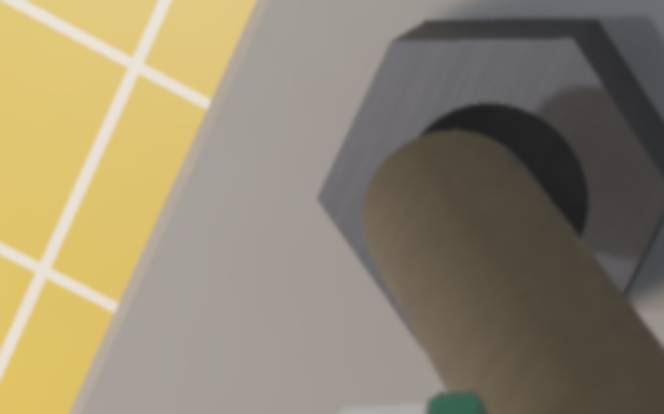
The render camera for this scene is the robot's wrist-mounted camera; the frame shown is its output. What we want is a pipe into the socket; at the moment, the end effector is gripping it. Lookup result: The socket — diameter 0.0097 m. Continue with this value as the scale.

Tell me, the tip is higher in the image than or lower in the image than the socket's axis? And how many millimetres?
higher, 1 mm
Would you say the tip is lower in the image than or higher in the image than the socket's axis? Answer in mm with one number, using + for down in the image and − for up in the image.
-1
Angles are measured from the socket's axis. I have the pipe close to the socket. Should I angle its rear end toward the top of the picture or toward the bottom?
Top
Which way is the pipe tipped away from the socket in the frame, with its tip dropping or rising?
rising
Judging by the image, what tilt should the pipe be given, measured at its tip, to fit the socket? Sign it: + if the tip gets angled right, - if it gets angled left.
21°
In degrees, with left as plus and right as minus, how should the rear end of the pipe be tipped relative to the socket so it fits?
+21°
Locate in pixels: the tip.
(452, 217)
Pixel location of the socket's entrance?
(495, 196)
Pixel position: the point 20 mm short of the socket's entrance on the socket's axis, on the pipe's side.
(416, 274)
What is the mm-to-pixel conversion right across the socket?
19.3
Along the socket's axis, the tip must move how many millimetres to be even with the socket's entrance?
Unclear when looking along the axis: probably 10 to 26 mm. A side view would help.
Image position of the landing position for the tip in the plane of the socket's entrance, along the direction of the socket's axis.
(500, 171)
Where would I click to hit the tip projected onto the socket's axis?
(446, 244)
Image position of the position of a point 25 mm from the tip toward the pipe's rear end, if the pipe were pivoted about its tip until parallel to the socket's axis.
(329, 334)
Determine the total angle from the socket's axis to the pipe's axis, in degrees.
22°
